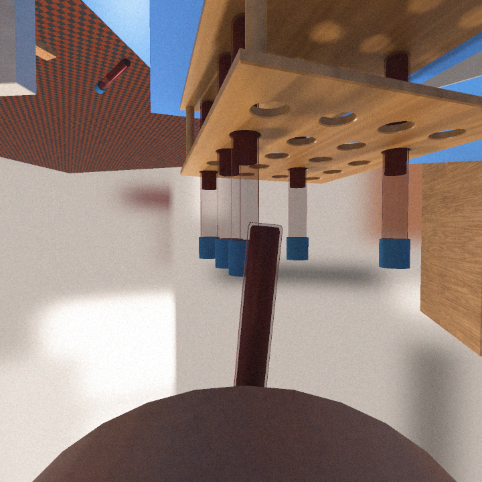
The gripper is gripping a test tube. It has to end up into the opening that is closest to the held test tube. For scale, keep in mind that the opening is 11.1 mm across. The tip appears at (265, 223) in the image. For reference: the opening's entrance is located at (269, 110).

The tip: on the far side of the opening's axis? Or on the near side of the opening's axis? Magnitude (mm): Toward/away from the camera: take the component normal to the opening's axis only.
0.3 mm to the near side
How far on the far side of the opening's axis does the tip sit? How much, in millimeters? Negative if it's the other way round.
-0.3
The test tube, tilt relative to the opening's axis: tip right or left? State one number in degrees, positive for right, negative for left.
5
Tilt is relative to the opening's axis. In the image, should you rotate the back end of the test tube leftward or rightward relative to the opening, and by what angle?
Rightward, 5°
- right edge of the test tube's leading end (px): (281, 225)
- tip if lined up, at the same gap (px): (269, 223)
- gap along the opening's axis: 32.3 mm
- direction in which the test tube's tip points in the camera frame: [0.09, -0.99, -0.08]
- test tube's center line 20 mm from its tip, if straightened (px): (265, 292)
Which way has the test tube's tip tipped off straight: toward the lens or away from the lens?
Toward the lens, by 3°.
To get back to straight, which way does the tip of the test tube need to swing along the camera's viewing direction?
Away from the camera
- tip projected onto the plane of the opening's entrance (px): (265, 110)
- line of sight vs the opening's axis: 68°
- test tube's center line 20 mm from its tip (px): (259, 291)
